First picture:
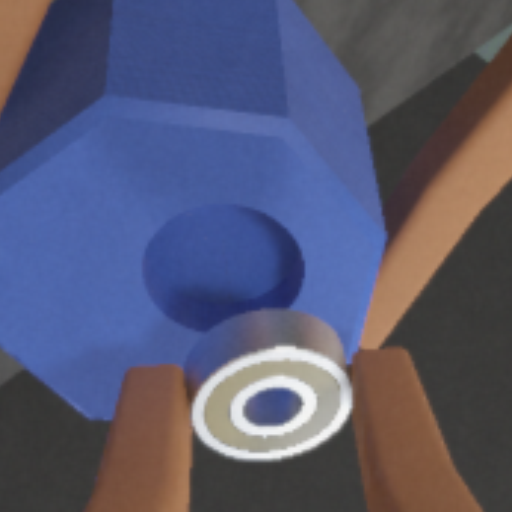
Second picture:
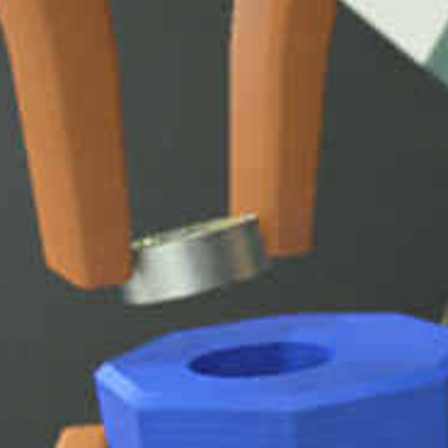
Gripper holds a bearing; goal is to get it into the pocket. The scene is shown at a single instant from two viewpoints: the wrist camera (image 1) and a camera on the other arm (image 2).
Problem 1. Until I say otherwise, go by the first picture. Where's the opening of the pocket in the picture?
(224, 272)
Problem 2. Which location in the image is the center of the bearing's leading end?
(264, 367)
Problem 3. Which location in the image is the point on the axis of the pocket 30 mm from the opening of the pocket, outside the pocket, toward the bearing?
(228, 416)
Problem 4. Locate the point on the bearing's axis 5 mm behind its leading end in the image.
(270, 393)
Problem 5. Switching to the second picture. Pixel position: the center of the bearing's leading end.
(199, 282)
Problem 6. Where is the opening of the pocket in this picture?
(262, 358)
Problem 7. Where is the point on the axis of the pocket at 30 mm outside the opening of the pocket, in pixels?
(239, 154)
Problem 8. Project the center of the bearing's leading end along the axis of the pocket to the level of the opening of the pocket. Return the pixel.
(209, 357)
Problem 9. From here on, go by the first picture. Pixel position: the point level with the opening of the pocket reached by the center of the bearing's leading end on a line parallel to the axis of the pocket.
(260, 315)
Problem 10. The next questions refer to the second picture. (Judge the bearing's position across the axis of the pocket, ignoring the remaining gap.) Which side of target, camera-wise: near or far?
Far.
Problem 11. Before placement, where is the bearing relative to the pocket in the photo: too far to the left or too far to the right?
It's too far to the left.
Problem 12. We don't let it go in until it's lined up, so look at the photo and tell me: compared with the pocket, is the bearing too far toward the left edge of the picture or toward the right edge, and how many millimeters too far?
Toward the left edge, 8.3 mm
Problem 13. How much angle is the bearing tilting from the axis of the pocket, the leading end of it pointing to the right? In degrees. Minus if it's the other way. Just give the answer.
9
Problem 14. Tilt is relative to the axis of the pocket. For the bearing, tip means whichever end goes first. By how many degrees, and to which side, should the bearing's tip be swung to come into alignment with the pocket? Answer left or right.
9 degrees, left
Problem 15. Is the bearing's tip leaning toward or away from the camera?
It's leaning toward the camera.
